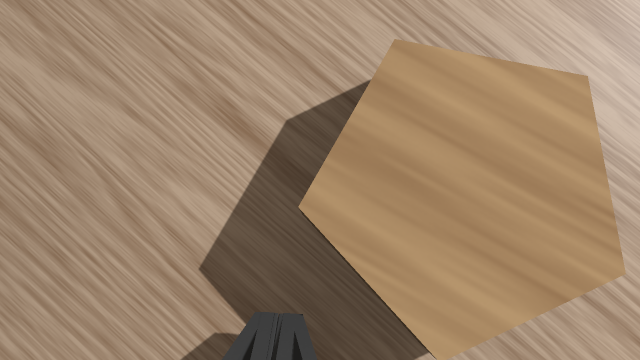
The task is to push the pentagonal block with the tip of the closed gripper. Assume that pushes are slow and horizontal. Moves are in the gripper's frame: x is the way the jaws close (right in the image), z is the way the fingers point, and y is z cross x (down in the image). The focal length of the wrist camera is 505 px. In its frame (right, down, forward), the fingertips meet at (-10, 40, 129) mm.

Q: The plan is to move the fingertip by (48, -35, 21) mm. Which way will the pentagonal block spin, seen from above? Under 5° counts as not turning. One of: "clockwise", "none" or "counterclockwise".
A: none
